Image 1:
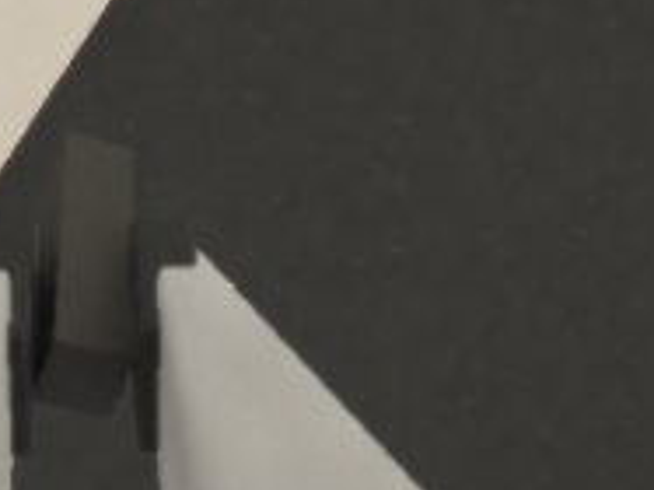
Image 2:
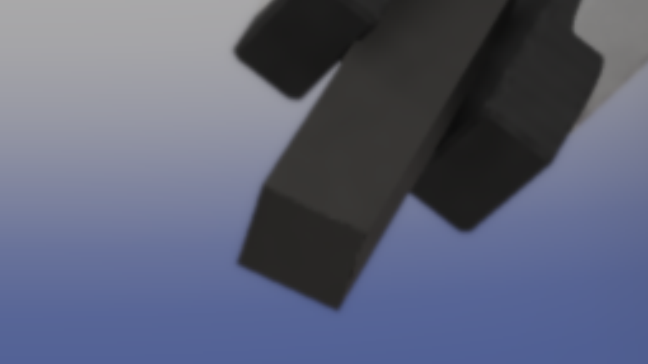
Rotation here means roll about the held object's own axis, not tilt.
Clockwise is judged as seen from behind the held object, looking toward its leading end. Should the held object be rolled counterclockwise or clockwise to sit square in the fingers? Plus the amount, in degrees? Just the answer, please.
Counterclockwise, 19 degrees

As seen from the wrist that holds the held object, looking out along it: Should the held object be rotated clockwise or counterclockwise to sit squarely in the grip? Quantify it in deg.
Counterclockwise, 19 degrees

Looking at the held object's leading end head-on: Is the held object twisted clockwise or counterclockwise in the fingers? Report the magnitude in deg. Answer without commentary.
Counterclockwise, 19 degrees

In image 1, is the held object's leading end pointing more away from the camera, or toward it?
Away

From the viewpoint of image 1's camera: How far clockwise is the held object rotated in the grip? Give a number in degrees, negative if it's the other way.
19
